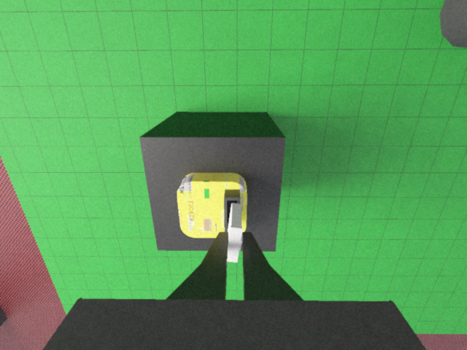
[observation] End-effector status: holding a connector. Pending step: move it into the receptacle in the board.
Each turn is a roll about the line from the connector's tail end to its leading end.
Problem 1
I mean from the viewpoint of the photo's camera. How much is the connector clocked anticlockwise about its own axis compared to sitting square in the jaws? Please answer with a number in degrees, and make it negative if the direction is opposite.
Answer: -6.9
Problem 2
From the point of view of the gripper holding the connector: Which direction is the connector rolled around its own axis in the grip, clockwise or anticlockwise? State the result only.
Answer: Clockwise
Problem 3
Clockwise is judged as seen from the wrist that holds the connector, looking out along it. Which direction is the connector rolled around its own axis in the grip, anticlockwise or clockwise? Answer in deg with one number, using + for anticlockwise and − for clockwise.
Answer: -6.9
